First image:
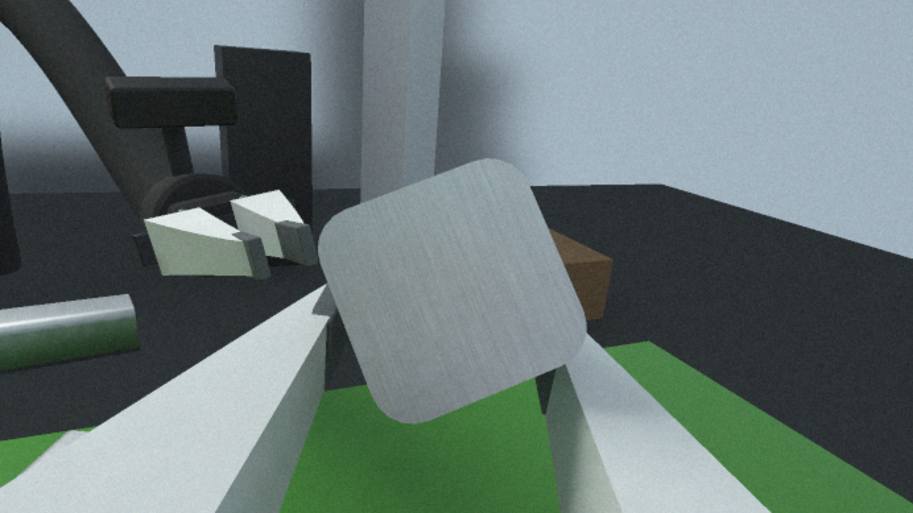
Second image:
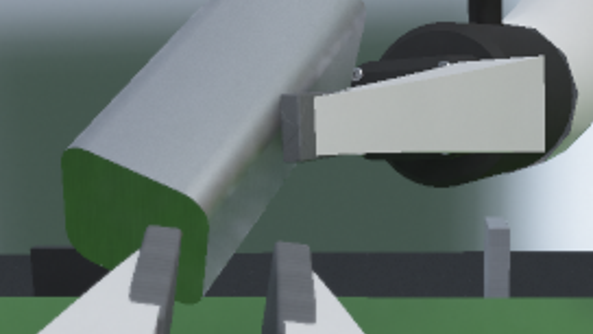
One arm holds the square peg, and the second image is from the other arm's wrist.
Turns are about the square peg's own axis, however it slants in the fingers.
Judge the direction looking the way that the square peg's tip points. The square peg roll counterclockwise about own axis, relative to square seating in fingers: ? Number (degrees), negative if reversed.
29

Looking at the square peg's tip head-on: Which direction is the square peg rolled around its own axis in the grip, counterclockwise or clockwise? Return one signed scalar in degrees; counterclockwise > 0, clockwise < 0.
-29

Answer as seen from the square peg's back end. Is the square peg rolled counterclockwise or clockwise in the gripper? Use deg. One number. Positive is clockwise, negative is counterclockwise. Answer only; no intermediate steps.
-29

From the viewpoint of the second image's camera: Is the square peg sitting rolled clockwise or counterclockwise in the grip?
clockwise
